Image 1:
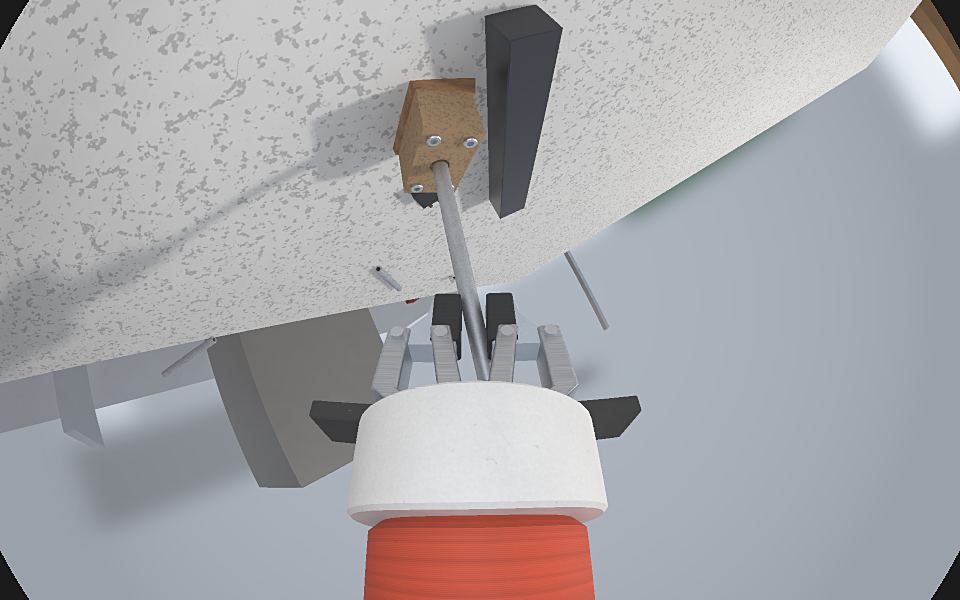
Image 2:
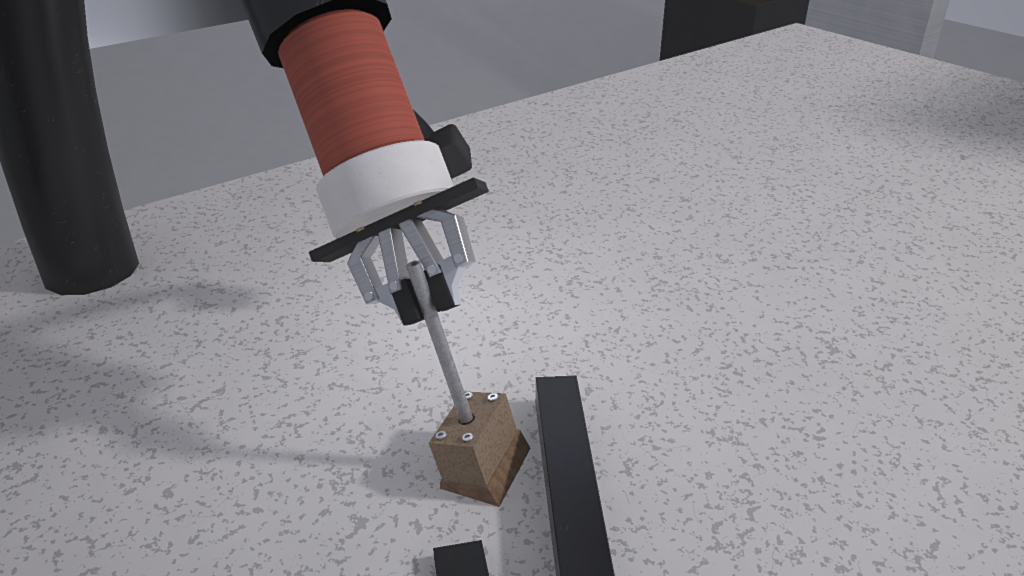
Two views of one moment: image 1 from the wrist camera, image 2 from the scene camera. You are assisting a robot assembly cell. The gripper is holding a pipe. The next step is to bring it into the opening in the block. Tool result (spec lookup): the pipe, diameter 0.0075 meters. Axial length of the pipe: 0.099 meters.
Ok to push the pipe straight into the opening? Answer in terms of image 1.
Yes. It's lined up and straight, so push it straight in.
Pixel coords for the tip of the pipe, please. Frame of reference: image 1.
(439, 166)
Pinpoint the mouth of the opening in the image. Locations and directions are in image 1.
(439, 166)
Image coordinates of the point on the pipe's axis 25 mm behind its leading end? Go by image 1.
(449, 210)
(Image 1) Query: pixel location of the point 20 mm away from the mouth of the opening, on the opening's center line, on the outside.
(447, 200)
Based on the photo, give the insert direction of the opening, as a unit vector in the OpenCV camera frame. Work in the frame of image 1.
[-0.22, -0.94, 0.25]
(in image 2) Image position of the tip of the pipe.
(466, 418)
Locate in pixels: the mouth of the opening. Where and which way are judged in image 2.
(466, 419)
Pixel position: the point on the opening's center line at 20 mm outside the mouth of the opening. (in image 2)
(456, 390)
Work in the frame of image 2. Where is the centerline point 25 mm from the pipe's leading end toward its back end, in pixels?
(454, 382)
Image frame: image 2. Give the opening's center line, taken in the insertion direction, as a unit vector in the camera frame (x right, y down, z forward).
[0.25, 0.85, 0.46]
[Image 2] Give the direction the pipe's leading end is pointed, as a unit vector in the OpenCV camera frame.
[0.25, 0.86, 0.45]
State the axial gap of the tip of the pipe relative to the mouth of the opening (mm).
0.2
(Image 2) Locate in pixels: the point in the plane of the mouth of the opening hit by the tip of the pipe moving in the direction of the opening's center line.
(466, 419)
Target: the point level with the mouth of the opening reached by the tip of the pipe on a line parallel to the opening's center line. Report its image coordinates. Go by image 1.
(439, 166)
